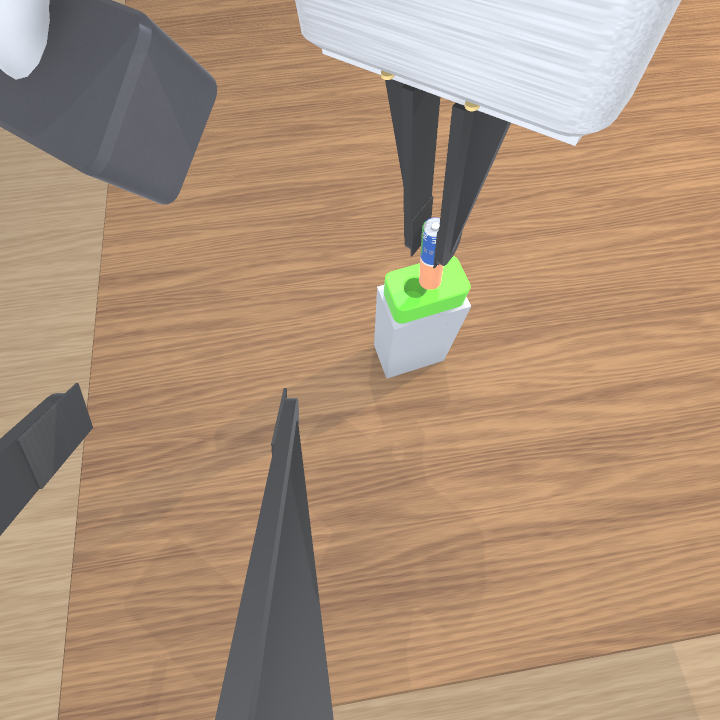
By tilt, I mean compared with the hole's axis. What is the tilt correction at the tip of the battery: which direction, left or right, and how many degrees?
Left, 5°
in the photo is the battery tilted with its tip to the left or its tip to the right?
right
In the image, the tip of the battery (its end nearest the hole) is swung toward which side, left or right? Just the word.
right
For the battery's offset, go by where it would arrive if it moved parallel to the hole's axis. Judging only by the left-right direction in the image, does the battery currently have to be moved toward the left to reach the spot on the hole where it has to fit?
Yes
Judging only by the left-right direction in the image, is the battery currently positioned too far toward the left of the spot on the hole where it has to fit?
No
